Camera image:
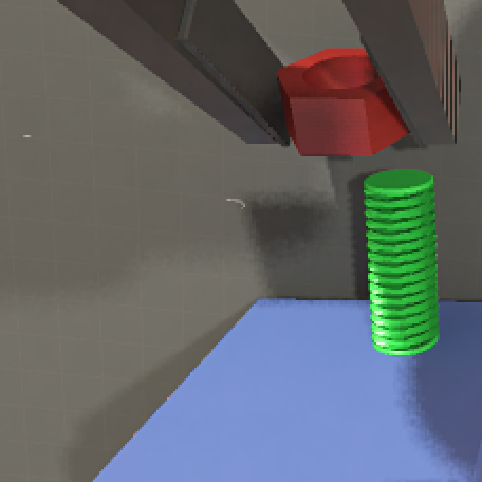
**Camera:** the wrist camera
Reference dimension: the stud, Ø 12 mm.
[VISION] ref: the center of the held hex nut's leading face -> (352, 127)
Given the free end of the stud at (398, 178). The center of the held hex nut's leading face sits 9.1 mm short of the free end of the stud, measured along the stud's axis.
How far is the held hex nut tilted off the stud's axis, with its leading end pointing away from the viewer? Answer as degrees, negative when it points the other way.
14
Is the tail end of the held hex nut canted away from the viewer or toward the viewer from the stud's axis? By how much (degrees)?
Toward, 14°
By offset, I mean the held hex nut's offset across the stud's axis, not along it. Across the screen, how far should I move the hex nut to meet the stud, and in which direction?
7.0 mm to the right
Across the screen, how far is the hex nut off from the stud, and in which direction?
7.0 mm to the left
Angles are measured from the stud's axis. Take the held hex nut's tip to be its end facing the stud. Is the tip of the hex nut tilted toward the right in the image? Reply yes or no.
yes
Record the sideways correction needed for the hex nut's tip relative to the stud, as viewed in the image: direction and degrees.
Left, 4°
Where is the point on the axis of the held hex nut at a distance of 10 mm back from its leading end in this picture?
(344, 72)
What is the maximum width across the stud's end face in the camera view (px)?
70 px
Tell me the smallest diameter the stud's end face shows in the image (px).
21 px
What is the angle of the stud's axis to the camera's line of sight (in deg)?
72°
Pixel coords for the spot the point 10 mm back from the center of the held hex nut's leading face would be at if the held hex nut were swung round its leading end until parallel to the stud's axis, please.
(349, 67)
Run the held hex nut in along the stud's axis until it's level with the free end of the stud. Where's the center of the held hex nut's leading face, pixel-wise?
(356, 179)
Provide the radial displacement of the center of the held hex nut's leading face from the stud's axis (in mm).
7.0 mm
